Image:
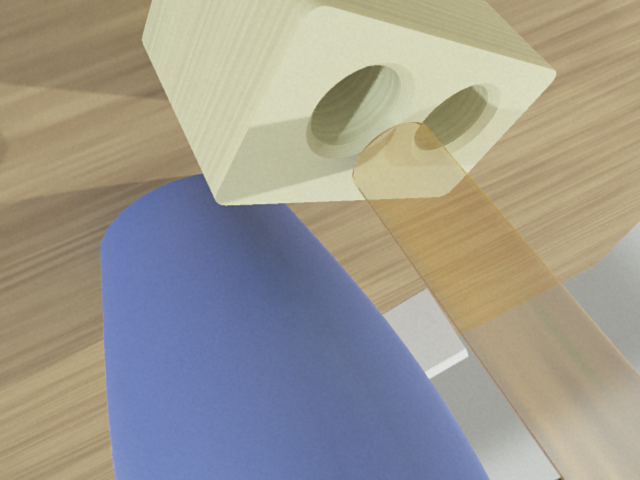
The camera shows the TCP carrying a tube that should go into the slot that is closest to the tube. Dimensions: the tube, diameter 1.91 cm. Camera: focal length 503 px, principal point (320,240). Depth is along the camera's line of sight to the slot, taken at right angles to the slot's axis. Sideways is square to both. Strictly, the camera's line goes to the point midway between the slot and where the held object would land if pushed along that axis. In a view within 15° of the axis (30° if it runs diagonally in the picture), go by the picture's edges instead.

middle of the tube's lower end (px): (389,154)
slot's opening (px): (361,114)
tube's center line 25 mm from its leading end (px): (459,245)
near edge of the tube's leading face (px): (376,136)
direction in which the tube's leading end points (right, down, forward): [-0.47, -0.76, 0.44]
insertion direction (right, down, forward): [-0.44, -0.78, 0.44]
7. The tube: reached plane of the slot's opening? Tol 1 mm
no
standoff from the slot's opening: 5.6 mm
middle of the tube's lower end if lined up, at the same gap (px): (375,134)
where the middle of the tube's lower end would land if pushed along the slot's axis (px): (376,135)
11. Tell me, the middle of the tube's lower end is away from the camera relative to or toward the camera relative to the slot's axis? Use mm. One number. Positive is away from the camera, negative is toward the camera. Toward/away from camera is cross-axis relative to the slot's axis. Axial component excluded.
9.5
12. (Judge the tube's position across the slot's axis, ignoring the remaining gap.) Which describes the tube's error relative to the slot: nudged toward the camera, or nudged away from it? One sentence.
It's nudged away from the camera.
